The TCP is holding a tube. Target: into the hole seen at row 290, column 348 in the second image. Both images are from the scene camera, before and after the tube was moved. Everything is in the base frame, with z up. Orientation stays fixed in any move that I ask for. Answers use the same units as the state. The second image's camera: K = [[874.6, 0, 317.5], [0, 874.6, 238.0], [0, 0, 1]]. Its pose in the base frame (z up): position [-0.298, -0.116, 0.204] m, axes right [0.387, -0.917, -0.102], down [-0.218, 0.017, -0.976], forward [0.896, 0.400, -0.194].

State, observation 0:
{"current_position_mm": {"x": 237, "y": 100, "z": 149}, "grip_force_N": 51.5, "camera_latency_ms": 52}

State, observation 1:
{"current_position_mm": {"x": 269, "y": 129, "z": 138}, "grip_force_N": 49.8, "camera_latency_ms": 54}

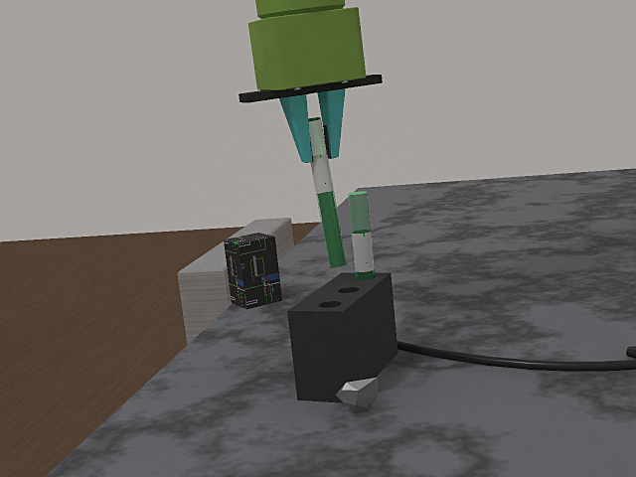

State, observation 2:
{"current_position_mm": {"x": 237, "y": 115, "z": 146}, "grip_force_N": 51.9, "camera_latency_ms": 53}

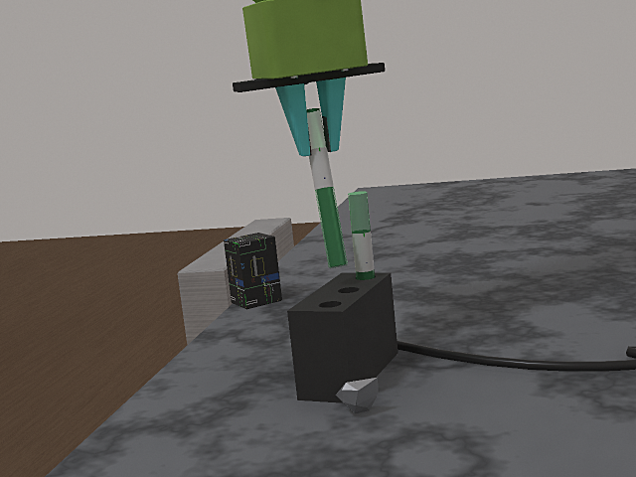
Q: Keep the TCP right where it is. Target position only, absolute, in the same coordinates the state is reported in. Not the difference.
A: {"x": 237, "y": 115, "z": 146}
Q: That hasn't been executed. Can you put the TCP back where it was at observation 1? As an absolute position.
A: {"x": 269, "y": 129, "z": 138}
